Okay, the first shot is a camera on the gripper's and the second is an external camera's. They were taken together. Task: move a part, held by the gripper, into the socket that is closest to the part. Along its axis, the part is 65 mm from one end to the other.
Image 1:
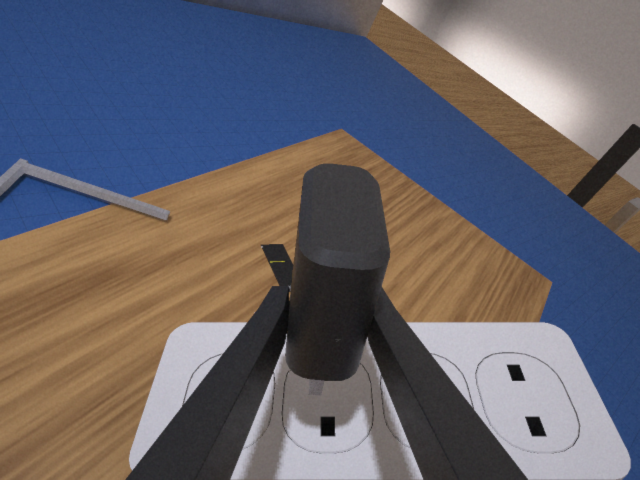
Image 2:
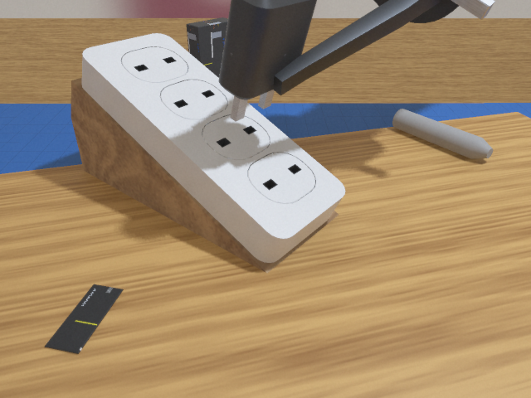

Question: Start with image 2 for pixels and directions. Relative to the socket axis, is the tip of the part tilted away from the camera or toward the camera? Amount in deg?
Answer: toward, 3.3°
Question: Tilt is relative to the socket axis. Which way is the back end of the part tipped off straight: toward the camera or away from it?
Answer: The back end is tipped away from the camera.
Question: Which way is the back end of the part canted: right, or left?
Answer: It's canted left.
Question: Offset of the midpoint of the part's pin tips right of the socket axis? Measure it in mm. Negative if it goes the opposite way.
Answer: +2.7
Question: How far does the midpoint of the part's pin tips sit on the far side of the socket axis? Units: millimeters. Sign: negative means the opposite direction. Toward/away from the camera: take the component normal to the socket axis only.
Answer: -3.5
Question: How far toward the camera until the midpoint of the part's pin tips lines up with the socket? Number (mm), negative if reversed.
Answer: -3.5
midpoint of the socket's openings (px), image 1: (327, 398)
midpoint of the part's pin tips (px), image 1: (315, 359)
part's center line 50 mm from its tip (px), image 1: (336, 248)
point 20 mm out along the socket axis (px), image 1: (327, 365)
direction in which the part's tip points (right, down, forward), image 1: [-0.13, 0.77, 0.62]
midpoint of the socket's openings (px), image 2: (237, 136)
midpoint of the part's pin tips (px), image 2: (251, 112)
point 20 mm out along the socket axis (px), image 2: (246, 108)
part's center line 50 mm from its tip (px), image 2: (271, 21)
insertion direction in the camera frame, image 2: [-0.31, 0.64, 0.71]
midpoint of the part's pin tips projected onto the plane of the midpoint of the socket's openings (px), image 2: (240, 141)
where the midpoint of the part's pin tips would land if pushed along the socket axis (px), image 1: (316, 394)
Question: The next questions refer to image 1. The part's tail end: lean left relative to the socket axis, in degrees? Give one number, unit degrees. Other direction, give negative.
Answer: -7.4
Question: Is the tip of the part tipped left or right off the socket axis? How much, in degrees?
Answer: left, 7.4°
